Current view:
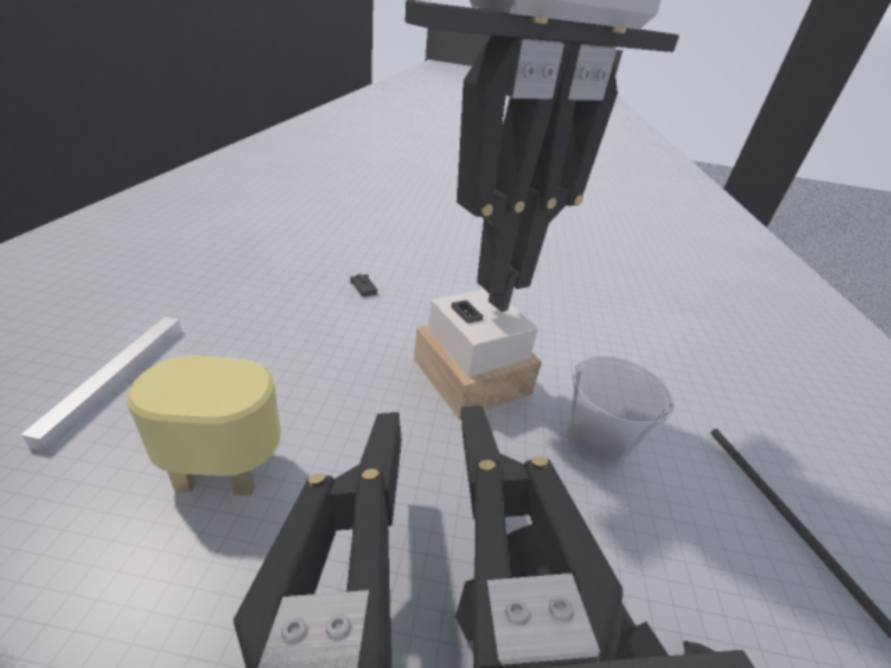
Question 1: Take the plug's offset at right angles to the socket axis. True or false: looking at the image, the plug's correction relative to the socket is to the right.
False

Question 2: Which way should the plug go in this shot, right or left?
It should go left.

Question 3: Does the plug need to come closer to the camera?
Yes.

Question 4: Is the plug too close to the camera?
No.

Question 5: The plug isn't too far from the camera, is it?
Yes, it is.
